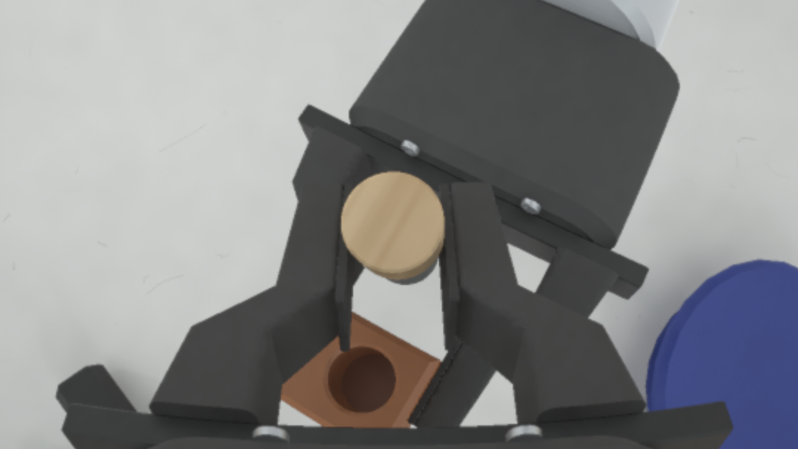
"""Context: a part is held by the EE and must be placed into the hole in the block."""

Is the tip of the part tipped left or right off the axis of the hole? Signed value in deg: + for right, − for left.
-2
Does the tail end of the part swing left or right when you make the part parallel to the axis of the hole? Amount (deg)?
left, 2 degrees
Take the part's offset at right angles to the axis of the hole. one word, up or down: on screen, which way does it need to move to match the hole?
down
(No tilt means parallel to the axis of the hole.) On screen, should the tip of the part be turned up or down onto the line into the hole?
down
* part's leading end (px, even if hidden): (406, 252)
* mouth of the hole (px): (360, 379)
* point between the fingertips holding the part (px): (396, 211)
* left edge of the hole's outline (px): (326, 378)
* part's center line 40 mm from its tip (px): (392, 223)
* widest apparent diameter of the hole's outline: 68 px
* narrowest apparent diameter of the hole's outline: 66 px
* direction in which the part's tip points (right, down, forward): [0.06, 0.37, 0.93]
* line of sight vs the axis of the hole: 10 degrees
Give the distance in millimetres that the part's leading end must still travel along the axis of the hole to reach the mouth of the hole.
Hard to tell when looking along the axis: about 0 to 9 mm. A side view would help.
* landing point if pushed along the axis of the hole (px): (407, 255)
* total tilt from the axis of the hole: 8 degrees
